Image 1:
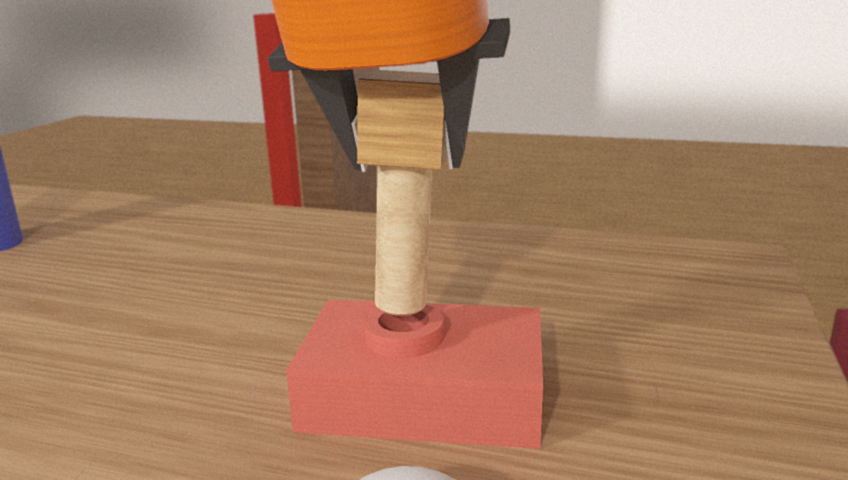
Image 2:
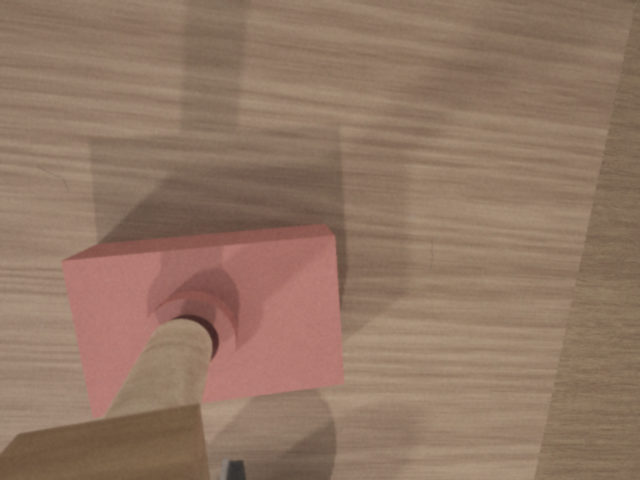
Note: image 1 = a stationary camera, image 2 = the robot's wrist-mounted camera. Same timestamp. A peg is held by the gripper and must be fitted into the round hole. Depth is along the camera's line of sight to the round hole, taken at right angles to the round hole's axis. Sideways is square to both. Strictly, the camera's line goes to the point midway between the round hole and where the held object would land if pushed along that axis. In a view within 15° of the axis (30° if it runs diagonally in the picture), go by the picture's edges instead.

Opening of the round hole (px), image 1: (403, 319)
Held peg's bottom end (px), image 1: (400, 305)
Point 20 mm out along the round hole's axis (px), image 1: (401, 279)
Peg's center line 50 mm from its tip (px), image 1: (404, 199)
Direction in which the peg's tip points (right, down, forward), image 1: [-0.04, 0.94, 0.34]
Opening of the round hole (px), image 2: (188, 342)
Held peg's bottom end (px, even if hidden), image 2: (181, 346)
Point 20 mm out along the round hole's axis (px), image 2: (176, 369)
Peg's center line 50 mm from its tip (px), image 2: (147, 433)
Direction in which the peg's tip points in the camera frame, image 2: [-0.18, -0.15, 0.97]
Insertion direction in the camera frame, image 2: [-0.12, -0.18, 0.98]
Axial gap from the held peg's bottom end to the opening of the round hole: 6.1 mm
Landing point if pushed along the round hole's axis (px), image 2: (184, 339)
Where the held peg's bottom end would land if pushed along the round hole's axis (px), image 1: (400, 318)

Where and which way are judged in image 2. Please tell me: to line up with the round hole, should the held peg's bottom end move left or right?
Right

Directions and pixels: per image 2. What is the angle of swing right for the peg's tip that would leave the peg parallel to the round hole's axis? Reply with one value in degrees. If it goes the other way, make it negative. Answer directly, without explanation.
2

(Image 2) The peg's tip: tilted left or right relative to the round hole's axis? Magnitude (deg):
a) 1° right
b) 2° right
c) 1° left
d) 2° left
d

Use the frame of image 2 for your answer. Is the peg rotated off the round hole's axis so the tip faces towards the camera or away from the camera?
Away

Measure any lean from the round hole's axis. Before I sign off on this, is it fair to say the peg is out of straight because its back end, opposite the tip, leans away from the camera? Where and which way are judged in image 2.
No
